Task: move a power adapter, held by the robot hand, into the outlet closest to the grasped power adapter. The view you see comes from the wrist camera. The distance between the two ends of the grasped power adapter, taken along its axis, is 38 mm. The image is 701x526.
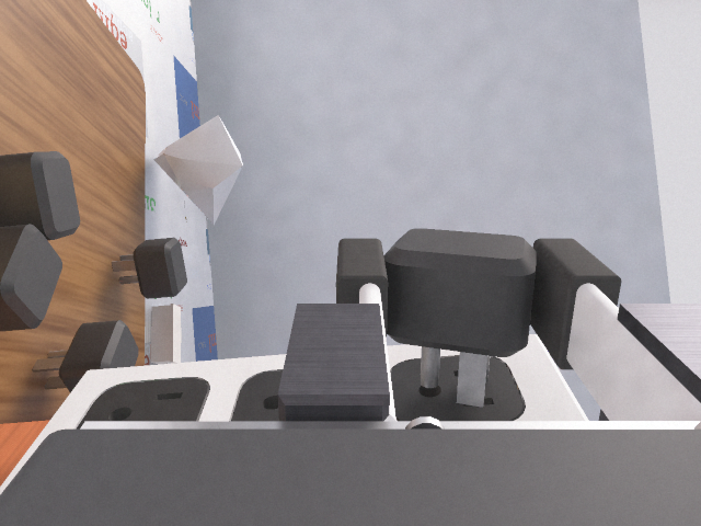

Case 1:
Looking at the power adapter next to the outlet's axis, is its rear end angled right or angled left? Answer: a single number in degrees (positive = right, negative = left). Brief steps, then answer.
Tip at [452, 388]
30 mm back along its center line: [459, 276]
If it were straight, that would be at [449, 281]
The difference has a component of 10.4 px right
At about 4.33 px/mm, that's 10.4 / 4.33 = 2.4 mm
Its rear end leans asin(2.4 / 30) = 5° that way, so its tip points left
Answer: 5

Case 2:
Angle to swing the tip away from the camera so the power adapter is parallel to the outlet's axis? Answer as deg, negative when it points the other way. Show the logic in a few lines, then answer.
Tip at [452, 388]
30 mm back along its center line: [459, 276]
If it were straight, that would be at [449, 281]
The difference has a component of 5.8 px away from the camera
At about 1.83 px/mm, that's 5.8 / 1.83 = 3.2 mm
Its rear end leans asin(3.2 / 30) = 6° that way, so its tip points towards the camera
Answer: 6

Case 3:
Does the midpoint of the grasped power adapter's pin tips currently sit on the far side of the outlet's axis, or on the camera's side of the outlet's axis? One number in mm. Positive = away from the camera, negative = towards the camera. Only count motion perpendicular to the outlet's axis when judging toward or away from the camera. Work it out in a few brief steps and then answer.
Tip at [452, 388], outlet at [452, 388]
Gap along the axis ≈ 1.4 mm
Pushed straight in, it lands at [452, 393]
Its miss has a component of 4.8 px towards the camera
Scale that way ≈ 2.37 px/mm
Offset = 4.8 / 2.37 = 2.0 mm
Answer: -2.0

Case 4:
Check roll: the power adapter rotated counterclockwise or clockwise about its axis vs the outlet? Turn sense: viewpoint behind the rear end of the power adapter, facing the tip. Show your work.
Across its tip, its midline runs from [420, 383] to [485, 393]
Matched to the outlet, that would run from [419, 388] to [484, 388]
So it's rolled about 17° clockwise
Answer: clockwise
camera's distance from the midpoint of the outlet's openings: 15.2 cm
